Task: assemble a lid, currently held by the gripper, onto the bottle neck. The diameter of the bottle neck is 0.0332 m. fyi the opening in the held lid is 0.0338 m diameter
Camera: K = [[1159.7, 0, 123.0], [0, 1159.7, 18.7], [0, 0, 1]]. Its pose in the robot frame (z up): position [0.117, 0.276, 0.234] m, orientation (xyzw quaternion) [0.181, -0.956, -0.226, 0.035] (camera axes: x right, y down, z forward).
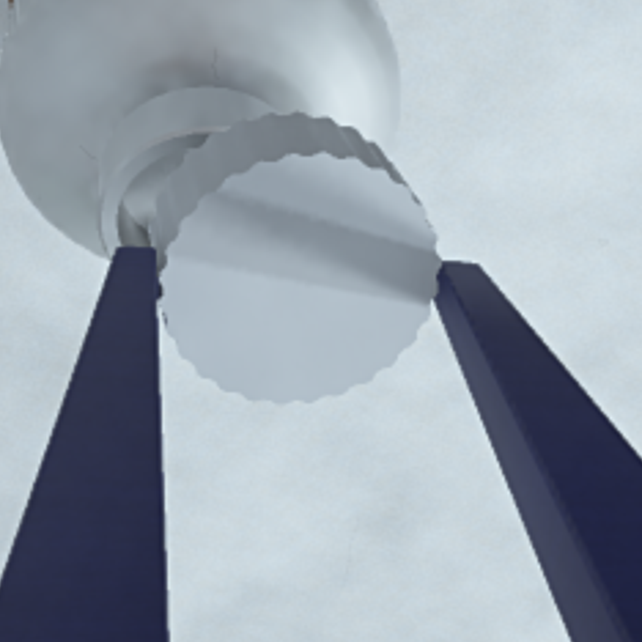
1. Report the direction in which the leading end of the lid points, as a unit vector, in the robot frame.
[0.05, 0.17, -0.98]

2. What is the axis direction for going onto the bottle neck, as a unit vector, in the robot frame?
[0.00, 0.00, -1.00]

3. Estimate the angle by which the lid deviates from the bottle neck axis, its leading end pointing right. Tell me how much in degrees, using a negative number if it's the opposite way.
-7

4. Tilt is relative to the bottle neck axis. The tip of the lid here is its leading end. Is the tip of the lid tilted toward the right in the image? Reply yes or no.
no

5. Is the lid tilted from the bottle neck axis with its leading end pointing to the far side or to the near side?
Far side

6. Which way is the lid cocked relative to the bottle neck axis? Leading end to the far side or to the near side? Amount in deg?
Far side, 7 deg

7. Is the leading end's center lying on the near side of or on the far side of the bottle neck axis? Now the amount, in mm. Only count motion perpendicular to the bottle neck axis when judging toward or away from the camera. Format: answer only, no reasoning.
Near side, 3 mm

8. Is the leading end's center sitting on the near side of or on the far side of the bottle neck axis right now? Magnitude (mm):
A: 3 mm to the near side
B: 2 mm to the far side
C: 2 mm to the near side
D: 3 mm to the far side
A

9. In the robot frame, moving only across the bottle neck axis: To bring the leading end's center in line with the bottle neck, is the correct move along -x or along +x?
+x

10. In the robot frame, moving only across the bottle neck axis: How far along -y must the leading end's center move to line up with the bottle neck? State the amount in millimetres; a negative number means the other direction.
-8

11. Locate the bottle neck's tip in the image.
(206, 222)

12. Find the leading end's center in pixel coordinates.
(279, 234)

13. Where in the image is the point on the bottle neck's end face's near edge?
(194, 133)

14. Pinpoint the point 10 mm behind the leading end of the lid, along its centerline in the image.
(295, 270)

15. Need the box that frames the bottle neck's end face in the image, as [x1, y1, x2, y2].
[101, 132, 312, 305]

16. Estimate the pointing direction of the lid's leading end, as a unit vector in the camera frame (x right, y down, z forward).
[-0.09, -0.31, 0.95]

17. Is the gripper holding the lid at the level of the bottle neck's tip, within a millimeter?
No

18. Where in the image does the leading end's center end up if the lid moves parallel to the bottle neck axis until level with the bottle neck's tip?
(273, 197)
